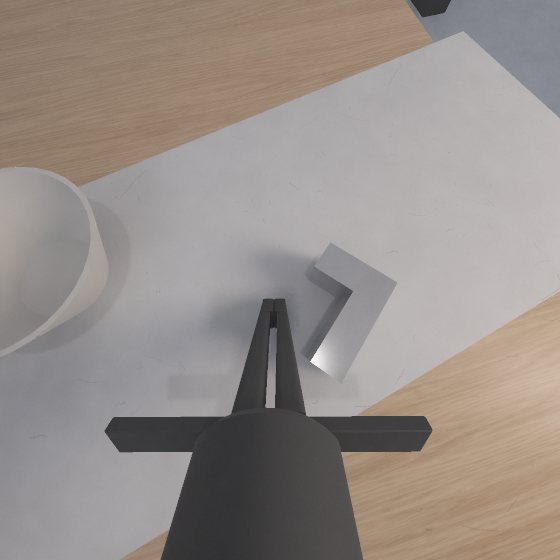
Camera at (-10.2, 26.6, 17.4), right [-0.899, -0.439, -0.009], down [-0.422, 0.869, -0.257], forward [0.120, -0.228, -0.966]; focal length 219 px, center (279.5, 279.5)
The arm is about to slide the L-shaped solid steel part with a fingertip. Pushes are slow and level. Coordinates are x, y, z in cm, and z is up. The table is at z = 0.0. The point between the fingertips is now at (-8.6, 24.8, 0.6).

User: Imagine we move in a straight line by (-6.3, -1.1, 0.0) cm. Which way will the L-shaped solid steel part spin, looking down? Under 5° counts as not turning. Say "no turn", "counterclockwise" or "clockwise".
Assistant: counterclockwise
